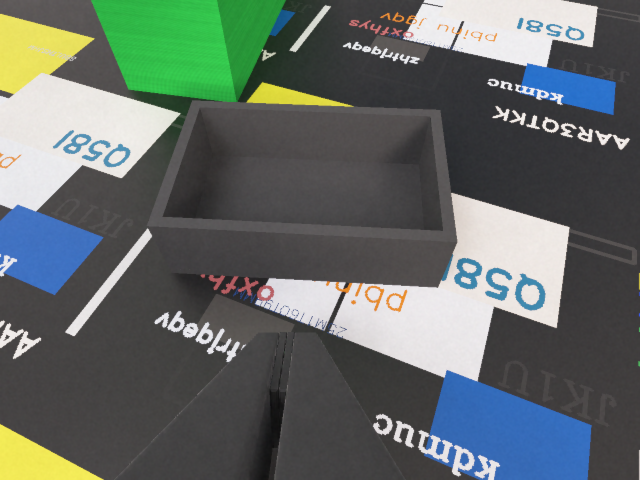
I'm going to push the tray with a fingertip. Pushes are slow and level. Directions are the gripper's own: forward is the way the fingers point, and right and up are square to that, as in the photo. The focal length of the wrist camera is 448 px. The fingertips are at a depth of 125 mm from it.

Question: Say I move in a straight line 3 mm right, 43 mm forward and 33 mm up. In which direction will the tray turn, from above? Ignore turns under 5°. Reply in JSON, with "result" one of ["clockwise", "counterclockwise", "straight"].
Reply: {"result": "straight"}
